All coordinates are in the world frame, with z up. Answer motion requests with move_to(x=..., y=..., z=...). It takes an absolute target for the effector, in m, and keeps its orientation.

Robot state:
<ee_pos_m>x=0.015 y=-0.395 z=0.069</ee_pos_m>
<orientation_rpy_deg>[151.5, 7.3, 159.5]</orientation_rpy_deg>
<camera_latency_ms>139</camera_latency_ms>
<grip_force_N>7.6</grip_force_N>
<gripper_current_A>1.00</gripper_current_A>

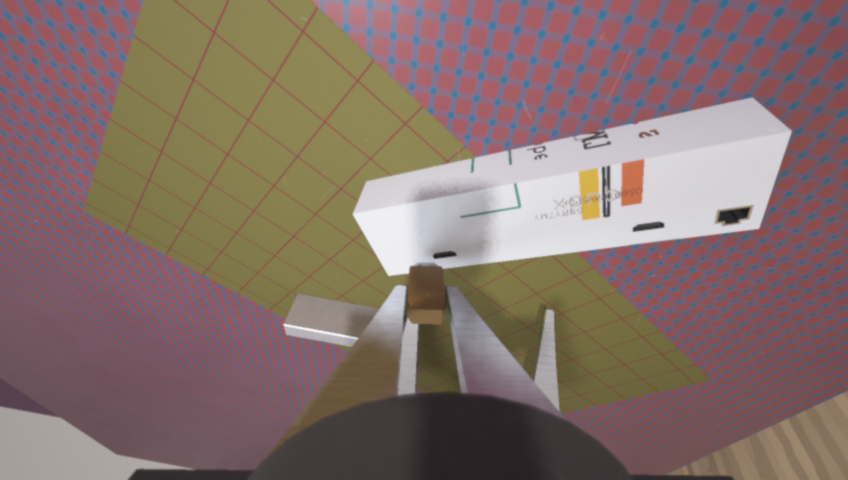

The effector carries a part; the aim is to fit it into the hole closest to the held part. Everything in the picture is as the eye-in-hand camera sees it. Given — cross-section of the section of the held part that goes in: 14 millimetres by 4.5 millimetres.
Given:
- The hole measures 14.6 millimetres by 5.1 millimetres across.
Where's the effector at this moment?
x=0.015 y=-0.395 z=0.069

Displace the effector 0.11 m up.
move_to(x=0.015, y=-0.395, z=0.179)
